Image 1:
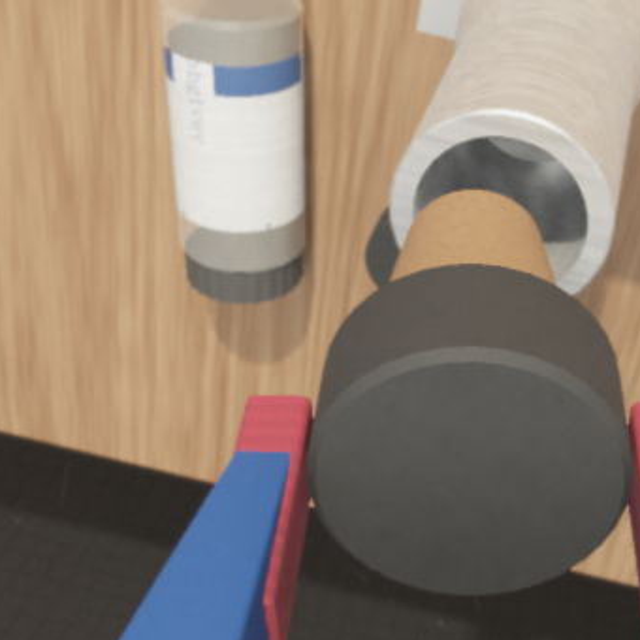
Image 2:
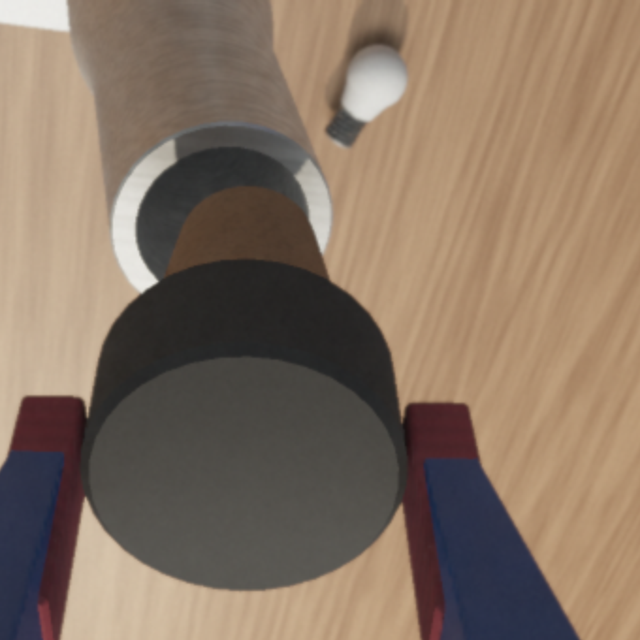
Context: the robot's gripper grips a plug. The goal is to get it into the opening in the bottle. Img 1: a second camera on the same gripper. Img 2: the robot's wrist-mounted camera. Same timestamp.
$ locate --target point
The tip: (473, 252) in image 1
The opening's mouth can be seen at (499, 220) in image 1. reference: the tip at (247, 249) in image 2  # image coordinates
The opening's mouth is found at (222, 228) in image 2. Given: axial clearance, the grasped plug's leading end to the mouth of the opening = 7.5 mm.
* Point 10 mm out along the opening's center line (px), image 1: (488, 255)
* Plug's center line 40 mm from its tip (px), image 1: (470, 447)
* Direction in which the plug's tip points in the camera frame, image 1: [0.01, -0.64, 0.77]
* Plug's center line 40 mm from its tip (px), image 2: (244, 443)
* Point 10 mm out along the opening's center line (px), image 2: (232, 267)
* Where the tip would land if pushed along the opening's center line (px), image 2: (239, 219)
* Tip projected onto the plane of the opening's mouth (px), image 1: (482, 226)

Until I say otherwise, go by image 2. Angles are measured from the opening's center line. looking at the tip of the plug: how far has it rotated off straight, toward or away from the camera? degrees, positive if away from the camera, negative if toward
+4°

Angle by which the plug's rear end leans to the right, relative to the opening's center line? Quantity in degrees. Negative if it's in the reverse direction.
-8
